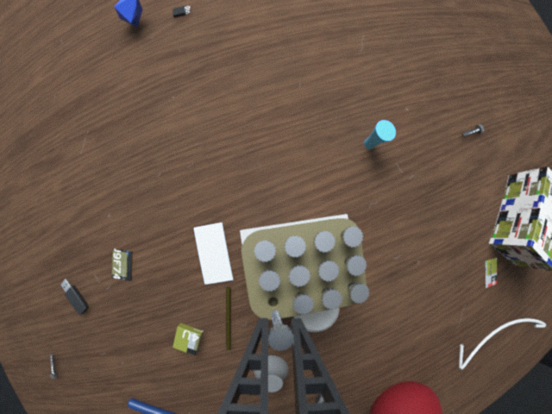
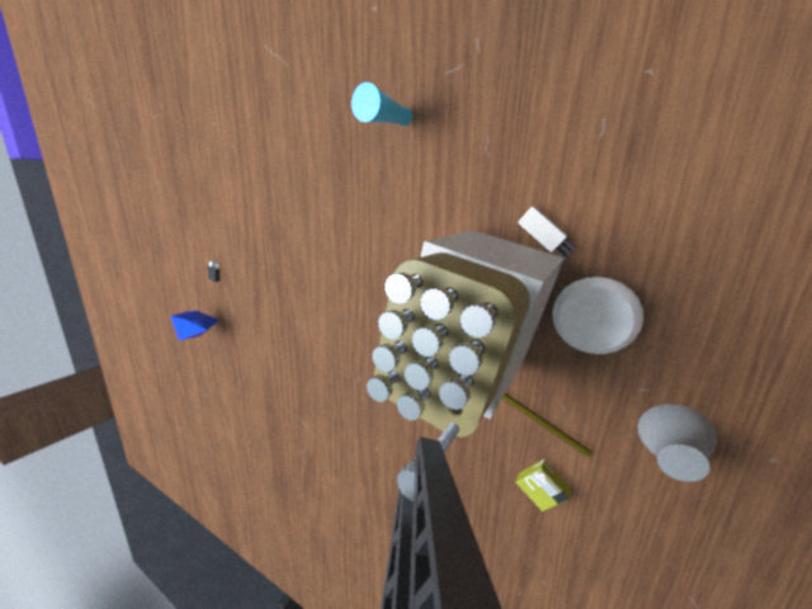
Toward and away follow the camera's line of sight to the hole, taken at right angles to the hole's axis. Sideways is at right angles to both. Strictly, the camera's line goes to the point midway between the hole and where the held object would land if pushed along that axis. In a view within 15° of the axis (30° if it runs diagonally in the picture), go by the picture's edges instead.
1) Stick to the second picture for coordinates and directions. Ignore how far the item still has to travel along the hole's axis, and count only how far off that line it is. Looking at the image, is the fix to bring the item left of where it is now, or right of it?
The fix is to bring it left.
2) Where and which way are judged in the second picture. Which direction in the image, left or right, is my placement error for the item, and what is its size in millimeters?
Right, 4 mm
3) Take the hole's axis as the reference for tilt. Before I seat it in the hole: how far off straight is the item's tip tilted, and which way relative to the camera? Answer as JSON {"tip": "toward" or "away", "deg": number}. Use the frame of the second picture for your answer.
{"tip": "away", "deg": 2.1}
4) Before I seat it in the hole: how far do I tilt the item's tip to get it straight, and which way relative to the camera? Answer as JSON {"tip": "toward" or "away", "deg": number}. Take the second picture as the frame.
{"tip": "toward", "deg": 2.1}
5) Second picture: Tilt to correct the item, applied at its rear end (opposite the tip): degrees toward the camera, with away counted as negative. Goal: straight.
-2.1°
